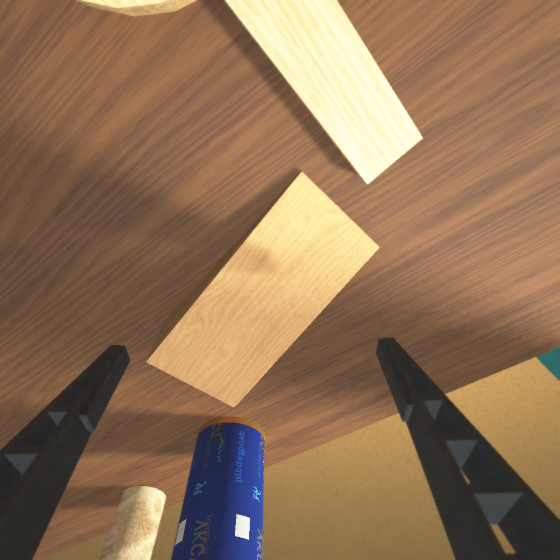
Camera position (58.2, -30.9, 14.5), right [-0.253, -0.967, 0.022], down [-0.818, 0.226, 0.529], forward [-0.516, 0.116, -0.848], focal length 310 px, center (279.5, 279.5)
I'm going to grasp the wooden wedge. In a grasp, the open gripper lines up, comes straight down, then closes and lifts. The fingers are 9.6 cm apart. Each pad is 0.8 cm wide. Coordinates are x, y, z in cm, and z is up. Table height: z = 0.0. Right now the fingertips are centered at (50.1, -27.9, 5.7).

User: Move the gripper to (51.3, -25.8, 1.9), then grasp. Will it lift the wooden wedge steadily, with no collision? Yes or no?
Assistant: No
